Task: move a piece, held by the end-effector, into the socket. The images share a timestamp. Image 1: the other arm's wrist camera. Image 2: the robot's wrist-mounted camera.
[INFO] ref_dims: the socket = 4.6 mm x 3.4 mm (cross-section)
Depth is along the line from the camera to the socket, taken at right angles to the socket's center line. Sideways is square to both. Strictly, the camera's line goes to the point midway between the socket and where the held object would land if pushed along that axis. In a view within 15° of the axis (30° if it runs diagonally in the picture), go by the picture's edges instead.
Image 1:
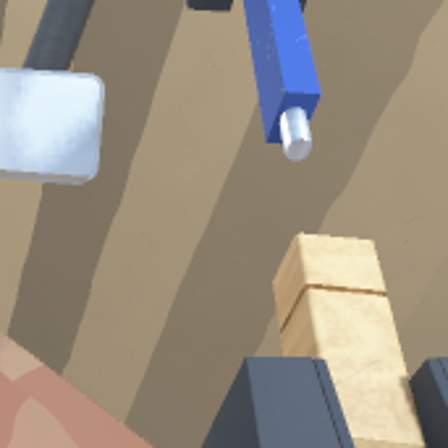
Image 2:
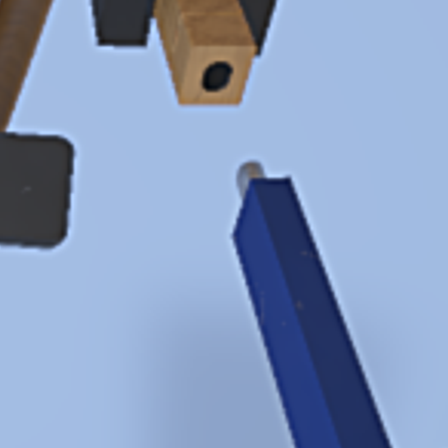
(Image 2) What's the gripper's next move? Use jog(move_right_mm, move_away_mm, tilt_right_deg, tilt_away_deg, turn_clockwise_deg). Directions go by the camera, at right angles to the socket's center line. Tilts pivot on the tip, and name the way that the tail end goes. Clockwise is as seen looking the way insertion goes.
jog(0.0, 0.0, 0, 0, 0)

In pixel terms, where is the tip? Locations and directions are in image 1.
x=298, y=149

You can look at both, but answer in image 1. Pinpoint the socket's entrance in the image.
x=321, y=263

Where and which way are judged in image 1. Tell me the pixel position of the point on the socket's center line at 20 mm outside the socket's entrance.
x=296, y=138

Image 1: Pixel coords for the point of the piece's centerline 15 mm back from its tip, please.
x=283, y=72

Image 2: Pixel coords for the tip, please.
x=248, y=173

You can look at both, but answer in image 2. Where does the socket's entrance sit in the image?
x=216, y=76

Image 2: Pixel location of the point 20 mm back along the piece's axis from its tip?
x=293, y=307

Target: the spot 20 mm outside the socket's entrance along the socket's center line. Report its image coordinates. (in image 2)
x=252, y=185

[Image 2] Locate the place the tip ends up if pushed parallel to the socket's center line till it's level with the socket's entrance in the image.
x=216, y=76

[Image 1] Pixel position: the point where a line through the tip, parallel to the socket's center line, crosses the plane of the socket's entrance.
x=321, y=263
